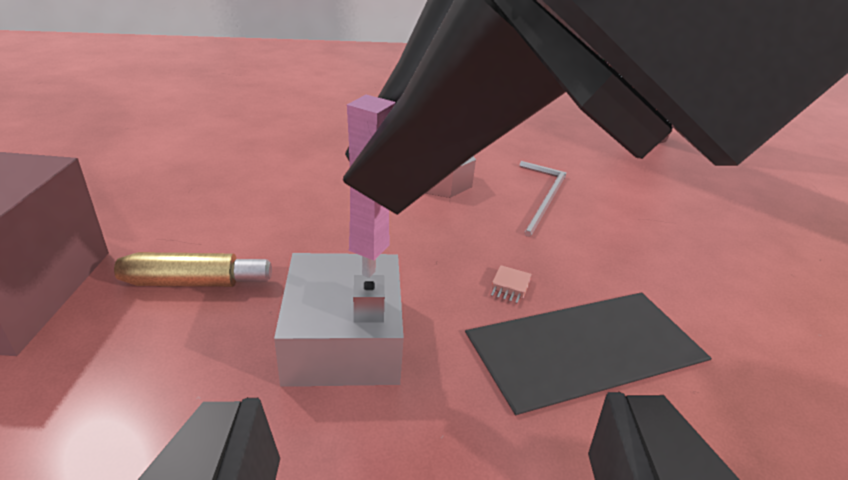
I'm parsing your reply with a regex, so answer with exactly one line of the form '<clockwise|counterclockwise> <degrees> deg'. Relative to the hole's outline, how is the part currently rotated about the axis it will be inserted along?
clockwise 32 deg
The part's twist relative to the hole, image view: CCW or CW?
CW
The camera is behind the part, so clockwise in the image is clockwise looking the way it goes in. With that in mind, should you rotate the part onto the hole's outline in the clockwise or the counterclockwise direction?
Rotate it in the counterclockwise direction.
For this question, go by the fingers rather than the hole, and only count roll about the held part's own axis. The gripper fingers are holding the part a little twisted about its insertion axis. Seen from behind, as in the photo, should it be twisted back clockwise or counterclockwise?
Counterclockwise
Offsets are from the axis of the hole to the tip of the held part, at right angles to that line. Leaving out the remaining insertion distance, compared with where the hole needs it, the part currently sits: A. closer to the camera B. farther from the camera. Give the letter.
B
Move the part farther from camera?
No
